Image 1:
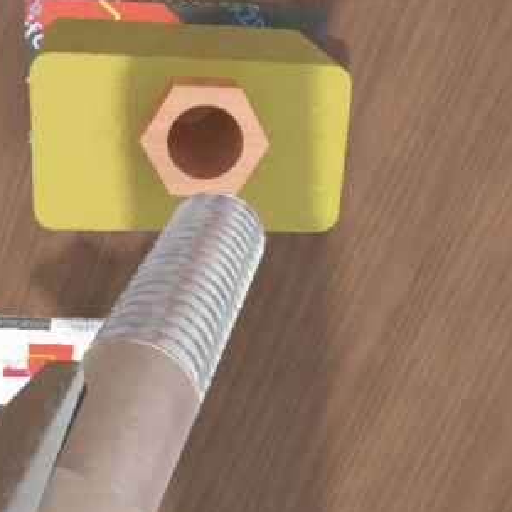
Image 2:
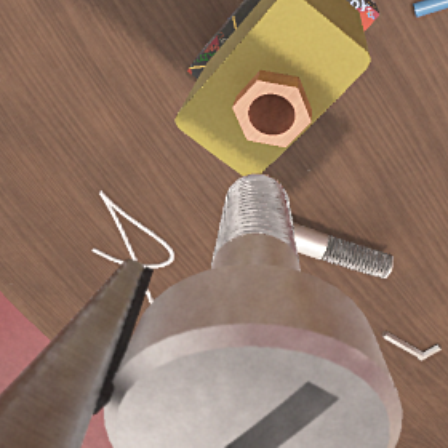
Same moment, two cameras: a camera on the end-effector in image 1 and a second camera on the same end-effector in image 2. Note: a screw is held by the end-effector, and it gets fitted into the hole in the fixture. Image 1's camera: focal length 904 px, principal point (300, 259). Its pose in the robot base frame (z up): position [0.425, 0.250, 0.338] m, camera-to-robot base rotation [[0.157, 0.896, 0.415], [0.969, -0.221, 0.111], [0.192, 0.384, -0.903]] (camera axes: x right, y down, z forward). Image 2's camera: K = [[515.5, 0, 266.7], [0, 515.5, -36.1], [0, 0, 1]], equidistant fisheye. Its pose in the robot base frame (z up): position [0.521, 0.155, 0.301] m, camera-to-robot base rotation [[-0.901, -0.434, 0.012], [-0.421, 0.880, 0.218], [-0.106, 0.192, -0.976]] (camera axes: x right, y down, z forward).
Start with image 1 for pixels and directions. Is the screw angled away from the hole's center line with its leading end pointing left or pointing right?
right
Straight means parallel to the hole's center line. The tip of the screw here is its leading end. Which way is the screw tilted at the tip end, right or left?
Right
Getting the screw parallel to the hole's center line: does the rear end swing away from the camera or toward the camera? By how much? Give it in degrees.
0°
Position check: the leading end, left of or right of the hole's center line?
left
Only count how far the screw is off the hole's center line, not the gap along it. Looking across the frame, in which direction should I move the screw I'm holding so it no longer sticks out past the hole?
To the right.
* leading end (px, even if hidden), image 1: (218, 233)
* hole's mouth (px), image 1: (205, 142)
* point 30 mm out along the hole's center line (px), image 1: (217, 176)
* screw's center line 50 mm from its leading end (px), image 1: (142, 379)
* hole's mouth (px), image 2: (271, 114)
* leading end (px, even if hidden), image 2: (257, 201)
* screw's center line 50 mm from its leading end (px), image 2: (255, 266)
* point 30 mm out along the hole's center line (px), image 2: (264, 150)
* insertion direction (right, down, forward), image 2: [0.11, -0.19, 0.98]
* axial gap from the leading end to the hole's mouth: 67 mm
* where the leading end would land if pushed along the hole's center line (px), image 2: (276, 108)
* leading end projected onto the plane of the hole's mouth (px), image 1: (191, 144)
